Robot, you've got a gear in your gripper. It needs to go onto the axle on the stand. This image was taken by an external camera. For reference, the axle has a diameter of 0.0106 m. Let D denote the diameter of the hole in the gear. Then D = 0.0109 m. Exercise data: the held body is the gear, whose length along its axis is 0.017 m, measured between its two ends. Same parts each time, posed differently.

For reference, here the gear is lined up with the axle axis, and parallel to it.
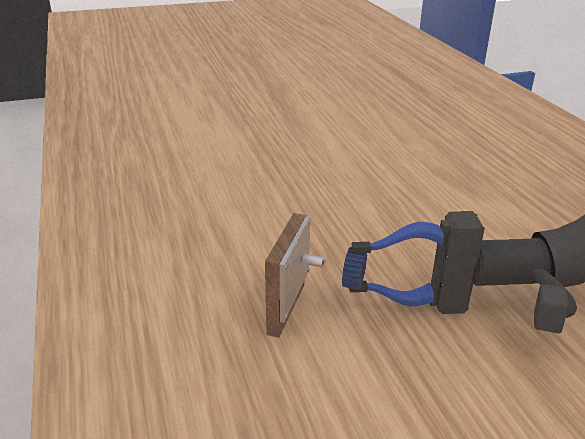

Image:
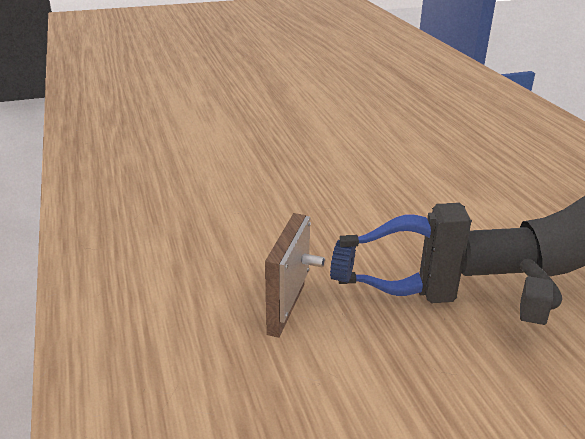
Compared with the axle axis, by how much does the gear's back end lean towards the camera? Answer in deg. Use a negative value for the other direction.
0

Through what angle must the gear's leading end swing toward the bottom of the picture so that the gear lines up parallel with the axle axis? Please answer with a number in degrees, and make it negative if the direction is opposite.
0

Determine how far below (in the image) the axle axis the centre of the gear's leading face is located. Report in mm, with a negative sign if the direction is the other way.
-5.0

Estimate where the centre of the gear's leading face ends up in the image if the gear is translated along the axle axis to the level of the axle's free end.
[326, 257]

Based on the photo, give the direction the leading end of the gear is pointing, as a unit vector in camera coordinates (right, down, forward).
[-0.96, -0.16, 0.24]

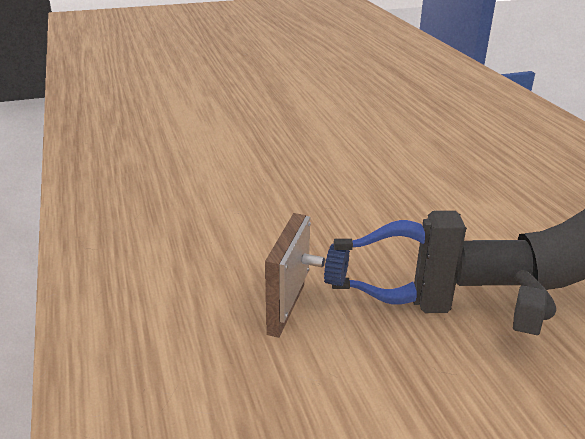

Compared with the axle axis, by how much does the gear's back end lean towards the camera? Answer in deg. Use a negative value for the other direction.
0

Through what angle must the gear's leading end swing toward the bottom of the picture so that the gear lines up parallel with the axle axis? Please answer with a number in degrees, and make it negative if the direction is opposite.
-1

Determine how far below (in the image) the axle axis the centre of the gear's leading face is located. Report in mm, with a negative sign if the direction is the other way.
-0.1

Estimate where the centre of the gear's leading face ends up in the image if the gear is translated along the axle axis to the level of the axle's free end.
[324, 262]

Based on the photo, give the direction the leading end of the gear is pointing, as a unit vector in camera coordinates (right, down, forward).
[-0.96, -0.16, 0.24]

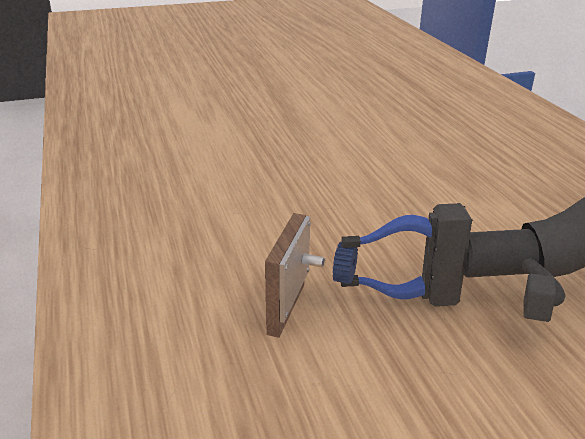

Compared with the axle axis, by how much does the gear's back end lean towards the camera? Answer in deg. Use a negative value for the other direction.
1

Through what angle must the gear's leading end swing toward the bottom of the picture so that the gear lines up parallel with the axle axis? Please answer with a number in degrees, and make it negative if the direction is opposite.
-1

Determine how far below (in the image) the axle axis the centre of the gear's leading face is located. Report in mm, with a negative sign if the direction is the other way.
-3.6

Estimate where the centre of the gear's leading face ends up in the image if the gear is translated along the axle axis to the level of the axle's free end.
[326, 259]

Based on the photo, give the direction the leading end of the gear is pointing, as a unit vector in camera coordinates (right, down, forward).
[-0.96, -0.14, 0.26]

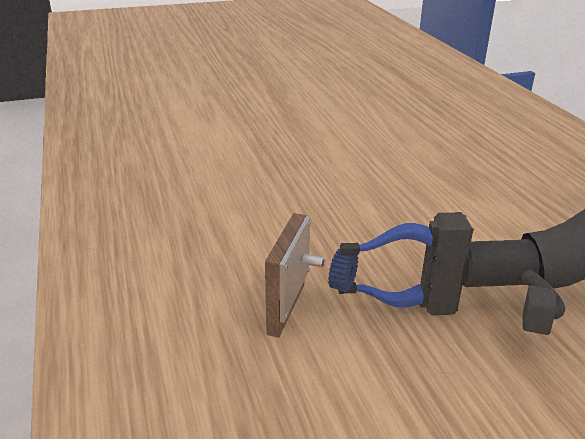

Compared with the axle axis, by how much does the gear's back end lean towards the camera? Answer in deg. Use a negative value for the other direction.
7

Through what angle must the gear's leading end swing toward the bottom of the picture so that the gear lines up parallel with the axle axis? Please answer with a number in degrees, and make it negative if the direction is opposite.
3

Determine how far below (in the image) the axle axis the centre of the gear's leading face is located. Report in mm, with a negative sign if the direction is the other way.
3.2

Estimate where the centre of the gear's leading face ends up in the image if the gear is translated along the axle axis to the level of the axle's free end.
[323, 265]

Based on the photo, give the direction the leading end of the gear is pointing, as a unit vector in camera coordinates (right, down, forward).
[-0.91, -0.20, 0.36]
